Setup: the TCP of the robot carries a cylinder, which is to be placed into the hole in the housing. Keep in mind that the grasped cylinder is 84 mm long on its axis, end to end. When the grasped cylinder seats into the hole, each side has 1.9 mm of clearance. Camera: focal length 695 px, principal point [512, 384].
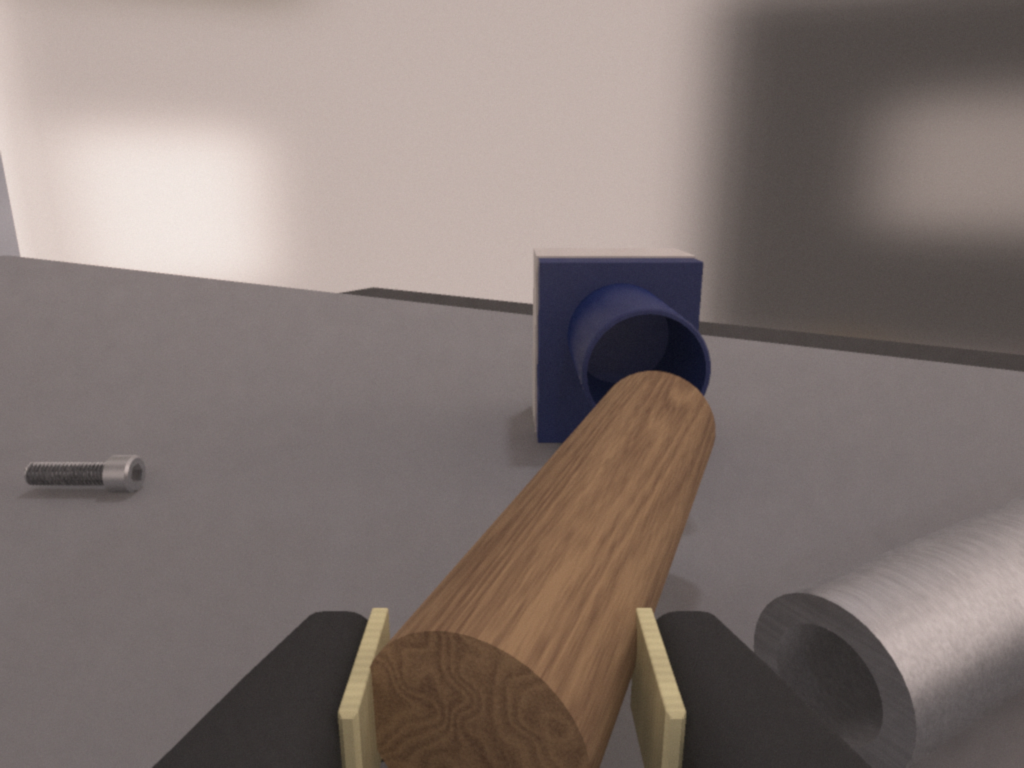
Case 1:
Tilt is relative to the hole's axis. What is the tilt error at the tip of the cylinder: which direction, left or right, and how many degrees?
Right, 23°
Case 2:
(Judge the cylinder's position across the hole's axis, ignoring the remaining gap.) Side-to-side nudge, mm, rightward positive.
1.9 mm
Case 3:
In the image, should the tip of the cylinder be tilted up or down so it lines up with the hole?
down
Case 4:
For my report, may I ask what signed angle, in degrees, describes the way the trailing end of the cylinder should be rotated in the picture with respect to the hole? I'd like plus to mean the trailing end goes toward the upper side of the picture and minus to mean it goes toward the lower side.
+2°
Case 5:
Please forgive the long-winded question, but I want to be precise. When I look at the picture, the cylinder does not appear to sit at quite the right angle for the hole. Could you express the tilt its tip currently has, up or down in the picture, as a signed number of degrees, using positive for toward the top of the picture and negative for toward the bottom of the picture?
+2°
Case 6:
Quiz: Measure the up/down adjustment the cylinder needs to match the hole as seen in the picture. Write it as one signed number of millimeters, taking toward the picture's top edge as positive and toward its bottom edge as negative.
+5.4 mm
